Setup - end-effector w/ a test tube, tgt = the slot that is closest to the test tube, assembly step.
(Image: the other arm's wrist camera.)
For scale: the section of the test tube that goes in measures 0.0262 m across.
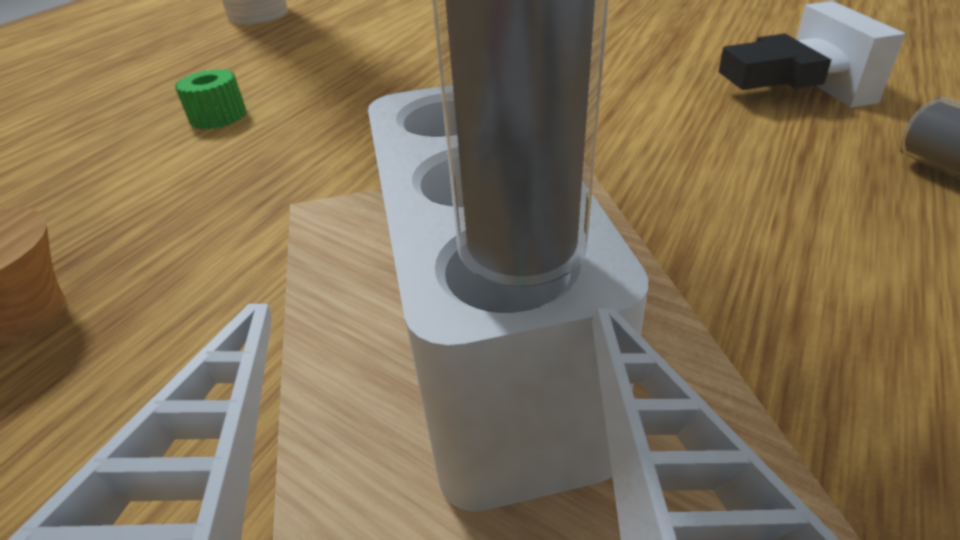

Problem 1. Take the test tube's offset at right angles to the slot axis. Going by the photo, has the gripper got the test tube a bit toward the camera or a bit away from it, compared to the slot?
A bit toward the camera, 2.9 mm.
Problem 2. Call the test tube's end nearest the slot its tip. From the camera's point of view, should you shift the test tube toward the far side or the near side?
The far side
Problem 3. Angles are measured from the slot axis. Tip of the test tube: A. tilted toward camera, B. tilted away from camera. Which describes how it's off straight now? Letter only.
B
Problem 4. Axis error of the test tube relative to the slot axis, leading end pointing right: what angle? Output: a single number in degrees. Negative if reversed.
-1
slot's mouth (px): x=507, y=262
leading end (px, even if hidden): x=521, y=245
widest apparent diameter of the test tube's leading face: 116 px
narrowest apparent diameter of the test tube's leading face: 74 px
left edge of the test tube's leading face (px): x=464, y=247
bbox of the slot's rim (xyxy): [444, 225, 570, 305]
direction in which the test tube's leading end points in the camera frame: [0.06, 0.74, 0.66]
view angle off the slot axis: 51 degrees
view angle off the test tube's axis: 50 degrees
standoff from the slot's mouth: 6.5 mm
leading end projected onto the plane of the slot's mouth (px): x=522, y=270
